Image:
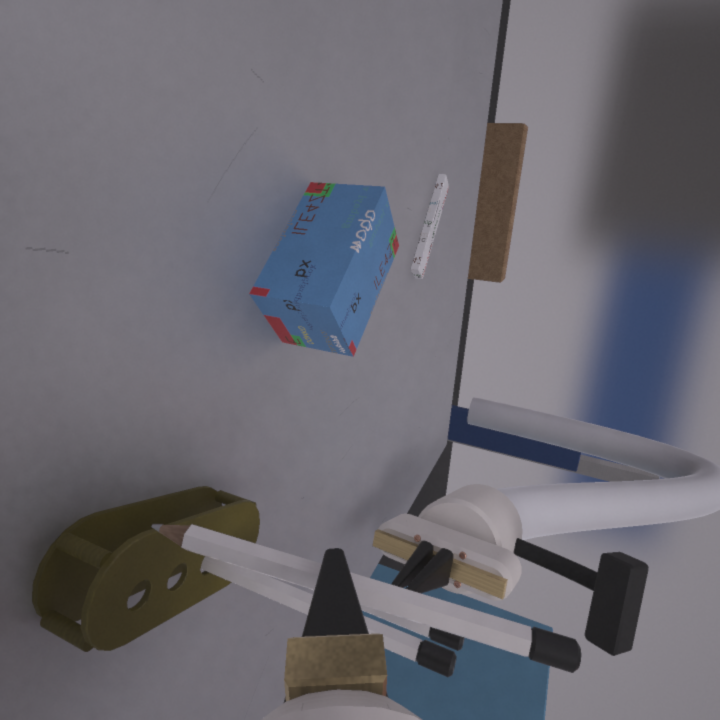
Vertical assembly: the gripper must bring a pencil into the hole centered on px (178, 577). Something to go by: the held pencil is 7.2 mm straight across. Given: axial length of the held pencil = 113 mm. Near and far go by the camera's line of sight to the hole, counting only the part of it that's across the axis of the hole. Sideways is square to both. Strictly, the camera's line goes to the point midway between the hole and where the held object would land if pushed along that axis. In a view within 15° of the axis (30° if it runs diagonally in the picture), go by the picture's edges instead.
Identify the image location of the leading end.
x=152, y=525

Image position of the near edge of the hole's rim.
x=171, y=574

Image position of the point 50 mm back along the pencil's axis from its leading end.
x=322, y=578

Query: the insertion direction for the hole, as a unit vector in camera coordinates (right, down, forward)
[-0.91, -0.19, 0.37]

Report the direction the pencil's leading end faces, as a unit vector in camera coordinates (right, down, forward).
[-0.96, -0.20, 0.19]

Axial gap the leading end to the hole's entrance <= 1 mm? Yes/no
no

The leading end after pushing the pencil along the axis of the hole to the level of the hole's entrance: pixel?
x=125, y=514

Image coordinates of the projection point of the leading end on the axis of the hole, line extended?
x=201, y=587

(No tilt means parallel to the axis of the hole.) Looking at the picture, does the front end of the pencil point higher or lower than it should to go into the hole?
lower

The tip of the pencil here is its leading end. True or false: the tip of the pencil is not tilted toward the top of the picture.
True

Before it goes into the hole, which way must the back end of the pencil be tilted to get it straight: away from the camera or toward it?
The back end must be tilted 9° toward the camera.

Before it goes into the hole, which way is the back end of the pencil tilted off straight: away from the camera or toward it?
The back end is tilted 9° away from the camera.

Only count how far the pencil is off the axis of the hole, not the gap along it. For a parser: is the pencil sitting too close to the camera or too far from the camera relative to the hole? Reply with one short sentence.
It is too close to the camera.

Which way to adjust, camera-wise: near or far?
Far.

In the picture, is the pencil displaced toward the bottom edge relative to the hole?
No

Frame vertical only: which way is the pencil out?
Toward the top
